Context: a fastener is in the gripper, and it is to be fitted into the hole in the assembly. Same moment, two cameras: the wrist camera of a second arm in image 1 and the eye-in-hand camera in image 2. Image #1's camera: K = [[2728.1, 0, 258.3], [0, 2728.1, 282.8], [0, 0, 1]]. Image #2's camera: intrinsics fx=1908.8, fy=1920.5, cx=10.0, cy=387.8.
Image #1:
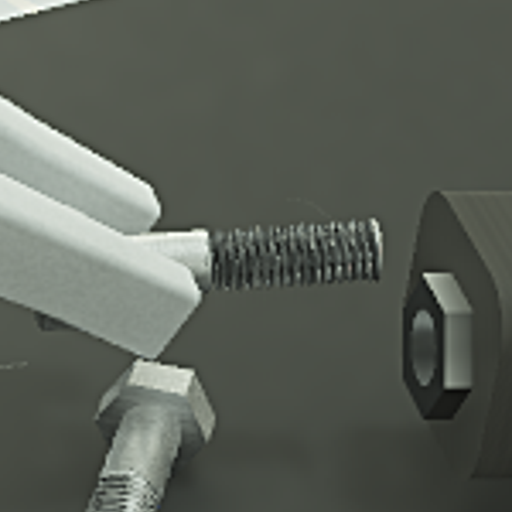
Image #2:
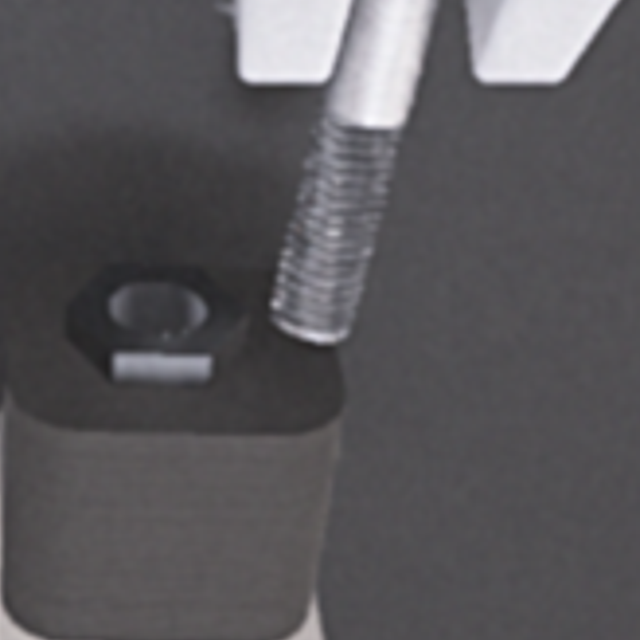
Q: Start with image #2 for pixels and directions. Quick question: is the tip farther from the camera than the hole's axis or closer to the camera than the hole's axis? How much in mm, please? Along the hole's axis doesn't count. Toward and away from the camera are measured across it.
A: Closer, 3.2 mm

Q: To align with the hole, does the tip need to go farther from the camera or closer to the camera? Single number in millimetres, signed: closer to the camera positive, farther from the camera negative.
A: -3.2

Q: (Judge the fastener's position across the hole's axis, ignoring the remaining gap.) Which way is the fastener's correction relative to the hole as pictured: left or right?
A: Left

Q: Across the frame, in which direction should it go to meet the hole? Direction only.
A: left

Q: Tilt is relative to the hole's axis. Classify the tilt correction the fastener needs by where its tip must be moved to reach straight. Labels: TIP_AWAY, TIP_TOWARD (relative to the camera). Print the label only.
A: TIP_AWAY

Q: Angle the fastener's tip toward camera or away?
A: away
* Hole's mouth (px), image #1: [423, 347]
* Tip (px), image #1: [377, 250]
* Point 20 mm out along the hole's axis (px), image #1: [265, 350]
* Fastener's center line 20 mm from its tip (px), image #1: [218, 261]
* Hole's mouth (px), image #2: [157, 308]
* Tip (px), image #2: [310, 321]
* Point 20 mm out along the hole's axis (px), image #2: [174, 127]
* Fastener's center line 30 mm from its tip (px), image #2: [387, 15]
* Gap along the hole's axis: 2.8 mm
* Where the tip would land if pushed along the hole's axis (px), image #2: [306, 345]
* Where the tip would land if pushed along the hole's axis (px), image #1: [398, 250]

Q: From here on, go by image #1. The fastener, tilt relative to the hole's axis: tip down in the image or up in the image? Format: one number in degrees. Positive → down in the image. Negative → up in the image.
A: -3
